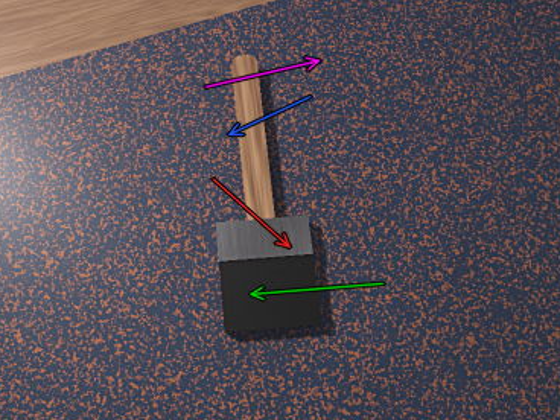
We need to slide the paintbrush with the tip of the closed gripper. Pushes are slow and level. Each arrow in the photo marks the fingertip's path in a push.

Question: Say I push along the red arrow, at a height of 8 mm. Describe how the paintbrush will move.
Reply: It slides along with almost no turn.
